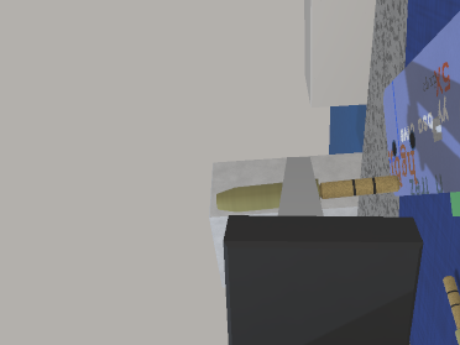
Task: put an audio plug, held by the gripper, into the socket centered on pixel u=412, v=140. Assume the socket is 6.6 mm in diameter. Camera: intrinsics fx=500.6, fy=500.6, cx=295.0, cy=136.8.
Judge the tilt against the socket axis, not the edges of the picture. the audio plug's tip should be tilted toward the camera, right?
no

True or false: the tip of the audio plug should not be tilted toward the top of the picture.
True

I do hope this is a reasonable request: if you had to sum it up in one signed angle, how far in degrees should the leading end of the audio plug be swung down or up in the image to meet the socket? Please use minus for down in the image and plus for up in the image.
-2°

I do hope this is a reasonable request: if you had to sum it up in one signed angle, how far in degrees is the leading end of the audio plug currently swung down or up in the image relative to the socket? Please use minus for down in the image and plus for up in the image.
+2°

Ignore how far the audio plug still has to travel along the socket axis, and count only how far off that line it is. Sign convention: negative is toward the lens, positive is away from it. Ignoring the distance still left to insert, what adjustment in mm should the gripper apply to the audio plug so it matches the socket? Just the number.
11.1

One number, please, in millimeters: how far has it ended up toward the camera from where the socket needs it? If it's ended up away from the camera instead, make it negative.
+11.1 mm

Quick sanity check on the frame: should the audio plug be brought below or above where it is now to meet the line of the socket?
Above

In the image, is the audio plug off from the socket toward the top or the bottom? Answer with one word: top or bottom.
bottom

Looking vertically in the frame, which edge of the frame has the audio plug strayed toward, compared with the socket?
The bottom edge
